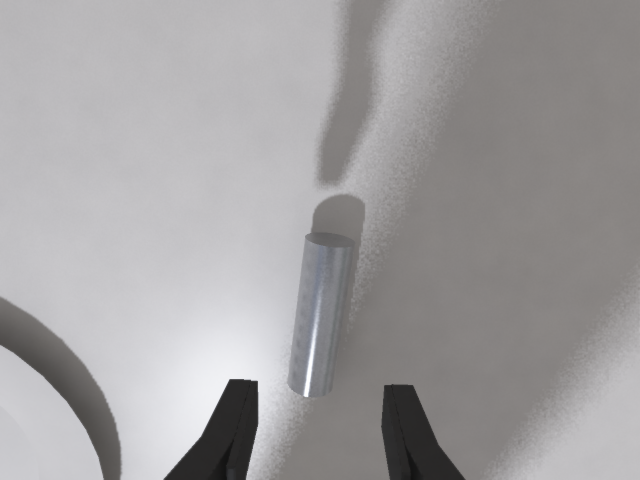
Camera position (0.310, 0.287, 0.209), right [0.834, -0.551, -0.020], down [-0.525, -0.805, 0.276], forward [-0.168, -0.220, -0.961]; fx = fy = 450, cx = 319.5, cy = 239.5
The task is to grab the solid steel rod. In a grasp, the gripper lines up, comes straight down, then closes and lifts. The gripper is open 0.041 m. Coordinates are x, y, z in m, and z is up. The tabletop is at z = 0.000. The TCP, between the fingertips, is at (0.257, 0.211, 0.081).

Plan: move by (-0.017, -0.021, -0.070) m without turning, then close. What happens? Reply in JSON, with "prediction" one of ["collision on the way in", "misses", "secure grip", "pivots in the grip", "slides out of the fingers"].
{"prediction": "secure grip"}

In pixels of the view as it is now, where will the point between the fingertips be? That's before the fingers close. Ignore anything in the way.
(318, 362)

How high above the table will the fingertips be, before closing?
0.011 m

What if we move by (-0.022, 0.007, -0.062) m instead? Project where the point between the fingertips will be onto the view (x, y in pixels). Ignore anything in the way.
(275, 332)

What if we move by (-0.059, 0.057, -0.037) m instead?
(121, 312)

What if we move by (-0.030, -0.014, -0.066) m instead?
(287, 368)

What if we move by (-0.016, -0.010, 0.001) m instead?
(296, 450)
